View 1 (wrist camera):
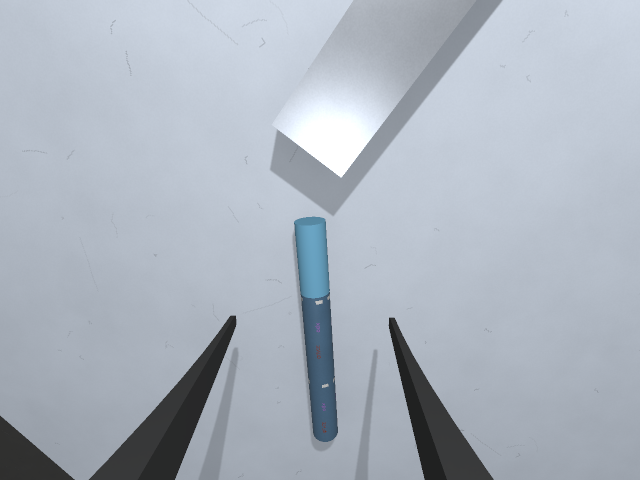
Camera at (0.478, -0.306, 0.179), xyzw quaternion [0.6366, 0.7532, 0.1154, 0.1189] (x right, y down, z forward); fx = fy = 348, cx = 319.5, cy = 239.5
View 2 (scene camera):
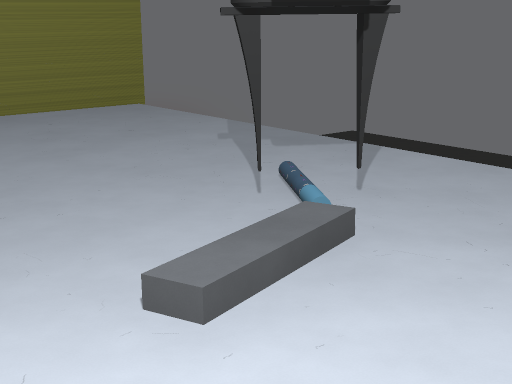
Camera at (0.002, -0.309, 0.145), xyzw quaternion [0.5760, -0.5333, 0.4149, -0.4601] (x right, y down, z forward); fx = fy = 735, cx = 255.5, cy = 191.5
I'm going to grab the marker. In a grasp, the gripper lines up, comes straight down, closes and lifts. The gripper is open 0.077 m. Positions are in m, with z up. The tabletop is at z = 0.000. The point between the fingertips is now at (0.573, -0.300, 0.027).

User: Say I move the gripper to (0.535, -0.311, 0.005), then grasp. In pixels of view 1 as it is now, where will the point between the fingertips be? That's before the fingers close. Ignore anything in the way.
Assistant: (303, 232)

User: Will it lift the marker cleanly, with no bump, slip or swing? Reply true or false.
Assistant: true

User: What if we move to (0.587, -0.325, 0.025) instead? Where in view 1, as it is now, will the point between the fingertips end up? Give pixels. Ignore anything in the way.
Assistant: (259, 333)

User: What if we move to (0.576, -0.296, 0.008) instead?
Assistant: (318, 307)
